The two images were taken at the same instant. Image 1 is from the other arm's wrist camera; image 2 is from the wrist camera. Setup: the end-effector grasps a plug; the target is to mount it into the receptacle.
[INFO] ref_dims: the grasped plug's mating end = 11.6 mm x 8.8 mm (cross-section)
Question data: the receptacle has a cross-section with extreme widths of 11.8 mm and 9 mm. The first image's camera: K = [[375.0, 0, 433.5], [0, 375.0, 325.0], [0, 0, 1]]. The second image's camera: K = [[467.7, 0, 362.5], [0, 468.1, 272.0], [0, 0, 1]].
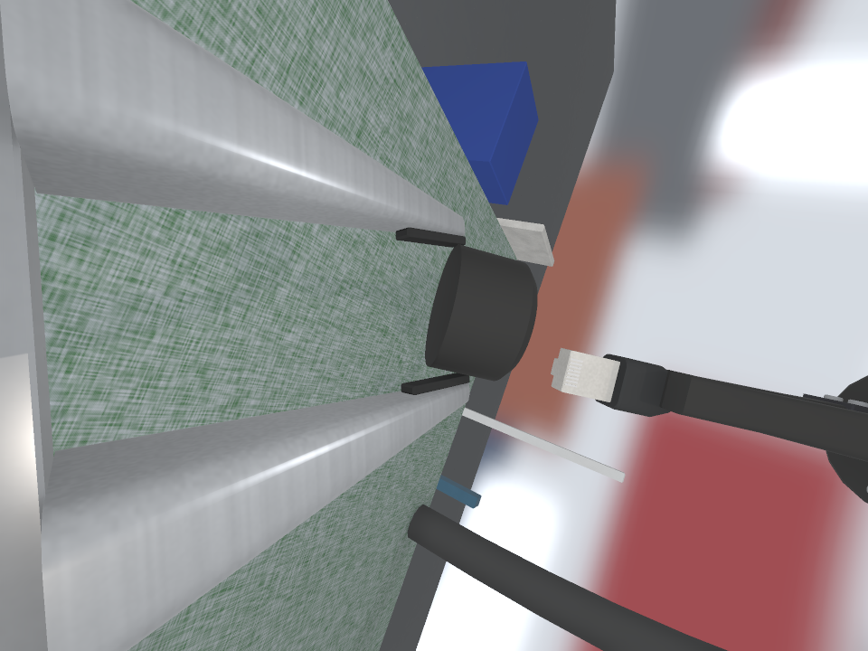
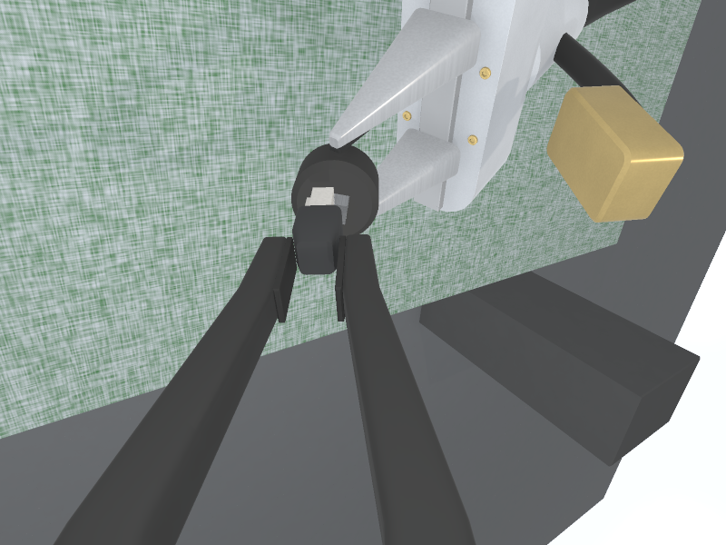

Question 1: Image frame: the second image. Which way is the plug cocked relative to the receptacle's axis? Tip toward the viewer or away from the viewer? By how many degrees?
0°
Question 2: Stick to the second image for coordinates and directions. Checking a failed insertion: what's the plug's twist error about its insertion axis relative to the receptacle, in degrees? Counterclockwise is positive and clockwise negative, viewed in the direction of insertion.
12°
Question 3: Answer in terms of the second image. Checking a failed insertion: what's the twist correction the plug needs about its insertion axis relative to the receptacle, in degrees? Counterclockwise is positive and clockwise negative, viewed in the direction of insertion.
-12°
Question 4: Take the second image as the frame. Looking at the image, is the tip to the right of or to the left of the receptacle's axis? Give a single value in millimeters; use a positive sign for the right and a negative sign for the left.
-4.8
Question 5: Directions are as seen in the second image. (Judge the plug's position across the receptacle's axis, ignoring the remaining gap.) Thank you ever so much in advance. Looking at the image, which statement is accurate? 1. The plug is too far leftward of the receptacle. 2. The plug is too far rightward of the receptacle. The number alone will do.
1
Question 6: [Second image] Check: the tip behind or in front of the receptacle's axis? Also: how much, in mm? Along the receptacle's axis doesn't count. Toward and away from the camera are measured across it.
in front, 9.9 mm
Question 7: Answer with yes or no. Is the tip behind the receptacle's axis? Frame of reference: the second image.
no
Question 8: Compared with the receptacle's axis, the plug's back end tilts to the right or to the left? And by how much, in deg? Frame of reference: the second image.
right, 1°
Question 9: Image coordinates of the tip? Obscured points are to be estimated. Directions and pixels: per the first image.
(560,369)
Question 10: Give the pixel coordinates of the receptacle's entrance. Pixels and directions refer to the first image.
(516,317)
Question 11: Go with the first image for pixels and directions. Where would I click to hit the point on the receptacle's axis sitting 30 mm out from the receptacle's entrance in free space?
(616,343)
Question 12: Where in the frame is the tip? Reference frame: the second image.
(324,203)
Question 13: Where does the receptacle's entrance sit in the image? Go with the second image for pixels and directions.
(338,209)
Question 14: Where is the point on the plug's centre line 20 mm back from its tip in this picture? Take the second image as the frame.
(319,235)
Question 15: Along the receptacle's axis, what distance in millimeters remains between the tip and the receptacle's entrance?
17.1 mm
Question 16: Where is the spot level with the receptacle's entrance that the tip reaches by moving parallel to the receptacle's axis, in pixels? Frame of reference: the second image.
(329,181)
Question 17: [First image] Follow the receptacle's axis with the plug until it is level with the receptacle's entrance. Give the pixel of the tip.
(503,355)
